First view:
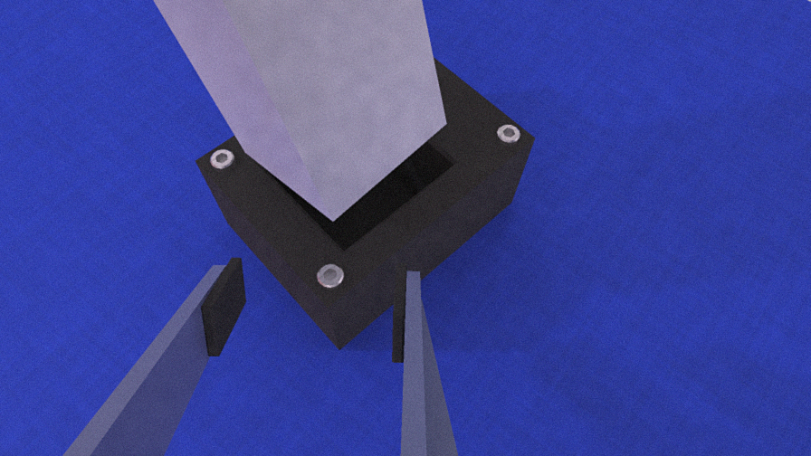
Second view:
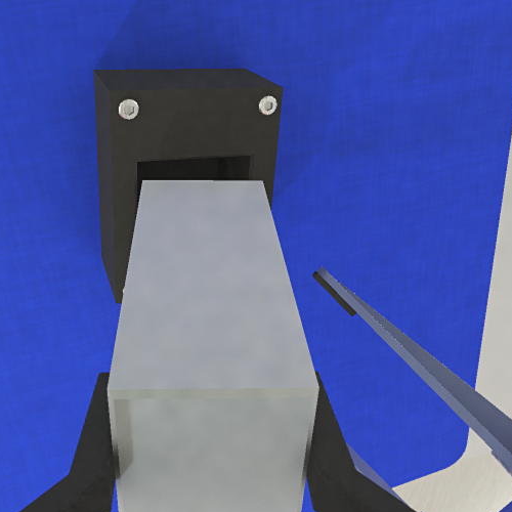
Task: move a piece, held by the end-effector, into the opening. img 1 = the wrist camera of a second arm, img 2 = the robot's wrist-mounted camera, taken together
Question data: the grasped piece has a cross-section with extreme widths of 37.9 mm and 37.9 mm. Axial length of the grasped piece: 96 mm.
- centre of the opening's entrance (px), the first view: [352, 158]
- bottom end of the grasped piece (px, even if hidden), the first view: [344, 141]
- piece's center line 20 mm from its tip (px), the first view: [319, 80]
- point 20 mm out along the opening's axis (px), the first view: [348, 110]
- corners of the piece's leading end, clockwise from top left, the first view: [253, 154], [351, 79], [440, 128], [335, 218]
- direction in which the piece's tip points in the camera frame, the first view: [0.21, 0.60, 0.77]
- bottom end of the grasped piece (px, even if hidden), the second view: [202, 231]
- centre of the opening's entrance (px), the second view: [194, 214]
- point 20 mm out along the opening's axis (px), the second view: [211, 238]
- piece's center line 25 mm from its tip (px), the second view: [203, 271]
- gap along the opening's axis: 0.0096 m
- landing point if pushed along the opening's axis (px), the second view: [194, 220]
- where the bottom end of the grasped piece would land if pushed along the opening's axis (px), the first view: [346, 163]

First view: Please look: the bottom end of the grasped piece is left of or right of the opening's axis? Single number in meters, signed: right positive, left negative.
-0.0019

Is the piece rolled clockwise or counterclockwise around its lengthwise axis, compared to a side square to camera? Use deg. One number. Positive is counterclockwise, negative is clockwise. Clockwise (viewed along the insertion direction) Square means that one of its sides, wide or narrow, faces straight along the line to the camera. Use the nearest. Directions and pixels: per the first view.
+25

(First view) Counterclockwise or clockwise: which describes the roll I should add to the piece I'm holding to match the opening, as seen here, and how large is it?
Clockwise, 2°.

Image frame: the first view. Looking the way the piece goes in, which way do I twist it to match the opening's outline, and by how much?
Clockwise, 2°

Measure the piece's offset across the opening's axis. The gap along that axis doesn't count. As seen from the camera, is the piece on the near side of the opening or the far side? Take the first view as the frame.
near

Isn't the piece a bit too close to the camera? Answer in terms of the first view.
Yes

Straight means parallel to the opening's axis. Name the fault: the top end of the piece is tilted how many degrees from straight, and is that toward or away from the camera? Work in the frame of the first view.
11 degrees away from the camera

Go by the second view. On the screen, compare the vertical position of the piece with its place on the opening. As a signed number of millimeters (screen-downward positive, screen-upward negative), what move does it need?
-2.3 mm

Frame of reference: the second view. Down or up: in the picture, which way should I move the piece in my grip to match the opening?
up
